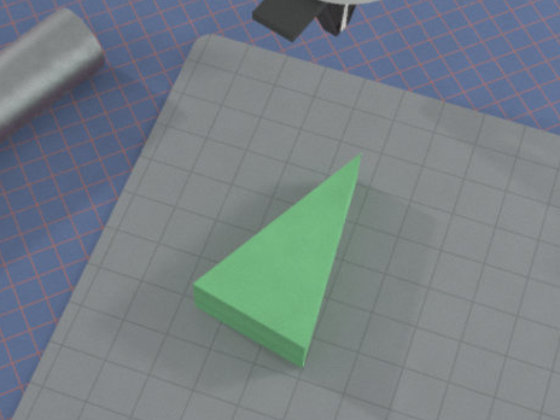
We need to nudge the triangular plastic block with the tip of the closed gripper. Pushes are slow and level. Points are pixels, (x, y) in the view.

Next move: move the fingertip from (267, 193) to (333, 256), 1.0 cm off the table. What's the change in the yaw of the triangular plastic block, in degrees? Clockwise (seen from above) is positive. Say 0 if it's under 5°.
35
